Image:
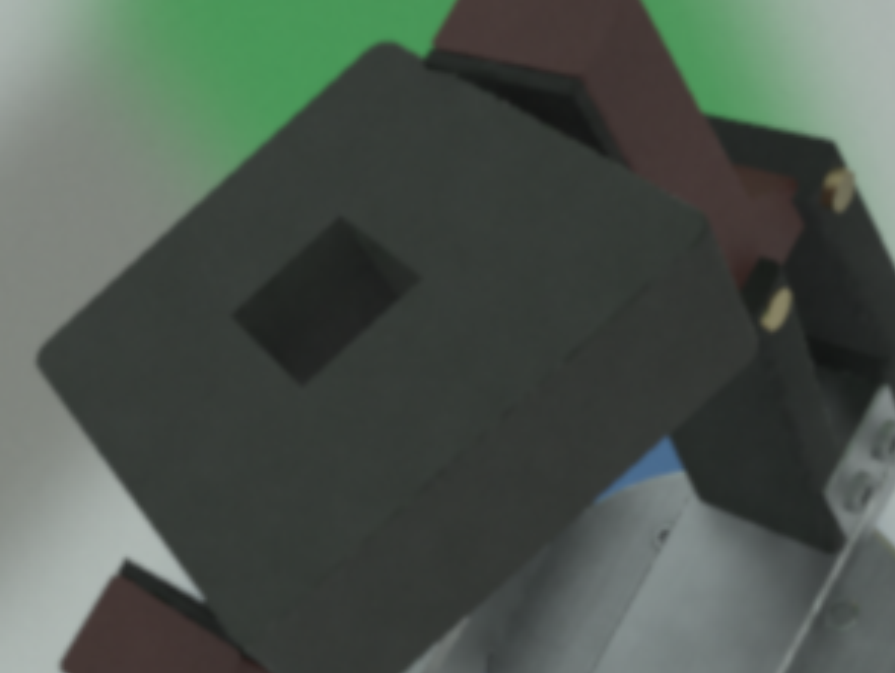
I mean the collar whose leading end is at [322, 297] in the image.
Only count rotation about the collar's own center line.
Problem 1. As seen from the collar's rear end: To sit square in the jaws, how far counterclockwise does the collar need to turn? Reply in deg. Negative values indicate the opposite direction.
-16.1
